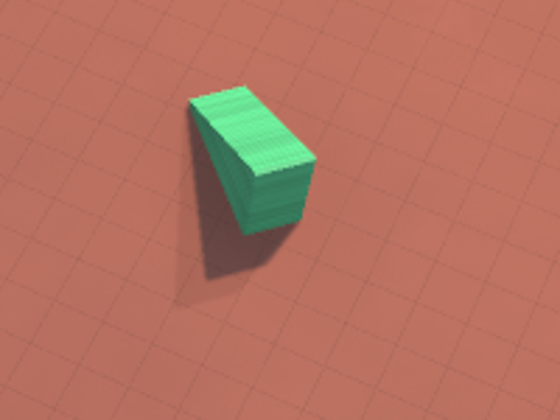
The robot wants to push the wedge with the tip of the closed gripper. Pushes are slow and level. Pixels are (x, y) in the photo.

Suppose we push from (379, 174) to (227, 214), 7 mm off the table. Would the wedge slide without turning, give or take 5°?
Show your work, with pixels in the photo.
In the photo, it goes mostly left.
The center of mass is at (255, 159). Projected to the push's height, it's at (253, 170).
The push's line passes below the center of mass.
Pushing left, below the center of mass, turns it clockwise.
Answer: No
